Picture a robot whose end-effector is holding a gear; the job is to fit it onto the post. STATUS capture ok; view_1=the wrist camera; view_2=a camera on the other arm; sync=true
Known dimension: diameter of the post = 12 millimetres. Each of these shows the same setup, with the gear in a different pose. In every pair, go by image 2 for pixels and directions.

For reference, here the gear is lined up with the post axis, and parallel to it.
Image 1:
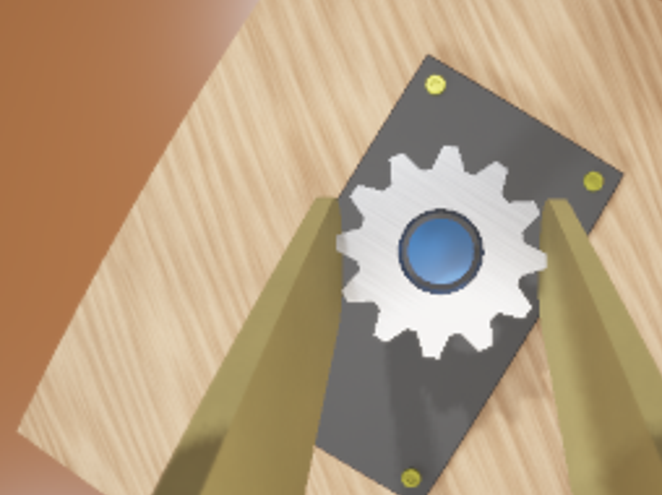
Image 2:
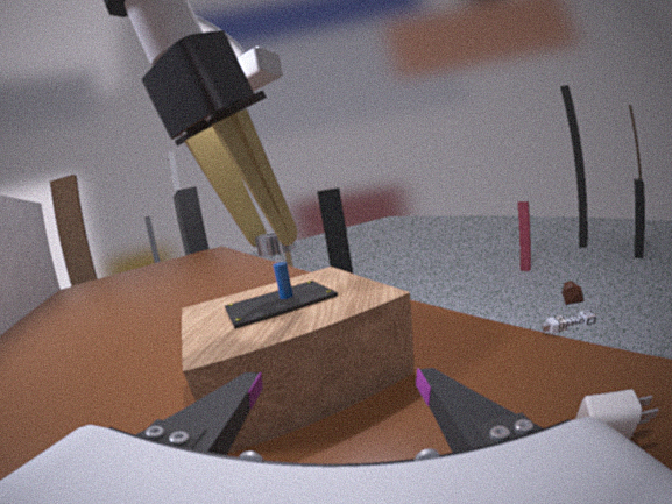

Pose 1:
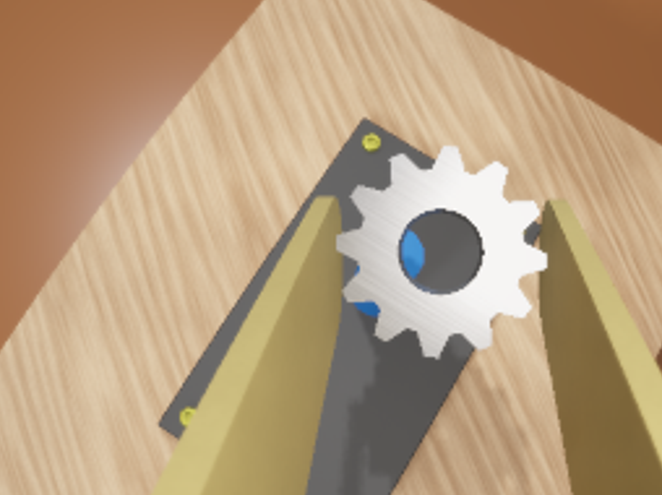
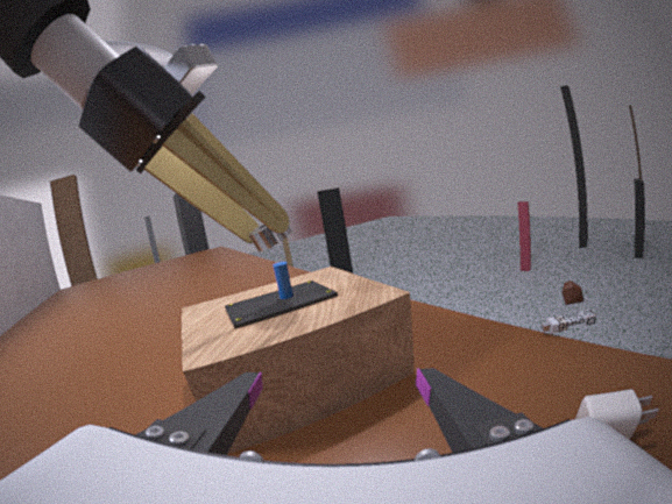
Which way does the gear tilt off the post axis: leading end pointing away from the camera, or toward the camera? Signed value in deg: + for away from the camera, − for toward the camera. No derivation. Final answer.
5.2
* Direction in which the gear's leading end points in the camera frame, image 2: [0.48, 0.83, 0.28]

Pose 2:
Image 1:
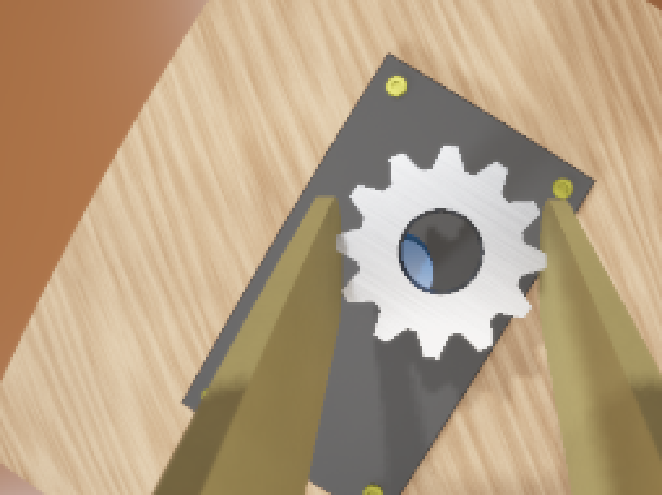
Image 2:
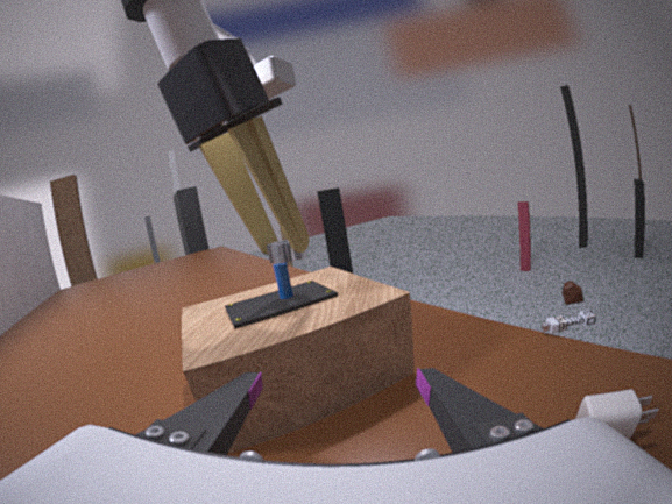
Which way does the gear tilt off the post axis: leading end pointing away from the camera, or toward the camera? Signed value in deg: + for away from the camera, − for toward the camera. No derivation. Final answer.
-3.2
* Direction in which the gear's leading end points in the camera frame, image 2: [0.17, 0.98, 0.11]
